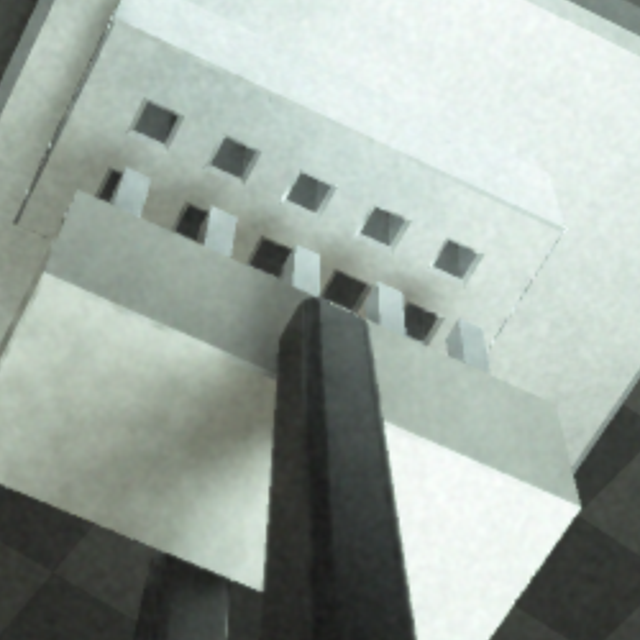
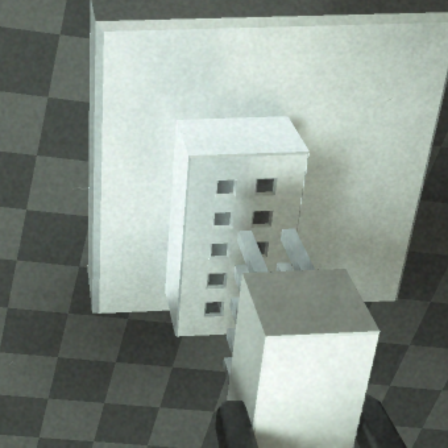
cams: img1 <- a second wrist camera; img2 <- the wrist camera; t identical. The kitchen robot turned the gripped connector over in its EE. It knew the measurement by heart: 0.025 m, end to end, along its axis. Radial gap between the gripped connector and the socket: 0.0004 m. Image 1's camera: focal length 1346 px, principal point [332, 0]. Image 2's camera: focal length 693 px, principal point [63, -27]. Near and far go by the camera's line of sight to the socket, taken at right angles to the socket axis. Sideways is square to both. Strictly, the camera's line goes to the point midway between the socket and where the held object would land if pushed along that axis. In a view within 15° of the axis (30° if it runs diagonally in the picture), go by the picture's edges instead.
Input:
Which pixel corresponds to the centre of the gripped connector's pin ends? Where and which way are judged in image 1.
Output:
[281, 296]
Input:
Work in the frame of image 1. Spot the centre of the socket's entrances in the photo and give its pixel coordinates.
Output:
[289, 228]
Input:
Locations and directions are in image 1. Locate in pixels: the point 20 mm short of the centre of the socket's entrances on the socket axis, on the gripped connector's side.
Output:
[282, 347]
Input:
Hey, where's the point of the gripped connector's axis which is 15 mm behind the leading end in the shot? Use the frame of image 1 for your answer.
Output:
[272, 400]
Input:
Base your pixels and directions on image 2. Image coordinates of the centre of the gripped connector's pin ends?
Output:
[257, 300]
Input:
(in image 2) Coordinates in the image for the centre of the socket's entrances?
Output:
[238, 250]
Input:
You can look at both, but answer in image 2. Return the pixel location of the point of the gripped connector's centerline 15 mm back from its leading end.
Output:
[284, 372]
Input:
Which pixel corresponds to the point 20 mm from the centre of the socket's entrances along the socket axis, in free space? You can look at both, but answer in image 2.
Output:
[270, 333]
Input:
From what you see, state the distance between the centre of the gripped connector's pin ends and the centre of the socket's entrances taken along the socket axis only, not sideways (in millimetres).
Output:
12.5
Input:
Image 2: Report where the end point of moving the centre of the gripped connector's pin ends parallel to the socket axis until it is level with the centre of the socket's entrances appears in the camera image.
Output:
[238, 252]
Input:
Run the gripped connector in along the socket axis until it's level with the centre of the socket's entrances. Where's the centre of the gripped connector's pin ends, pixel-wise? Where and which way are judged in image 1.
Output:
[285, 226]
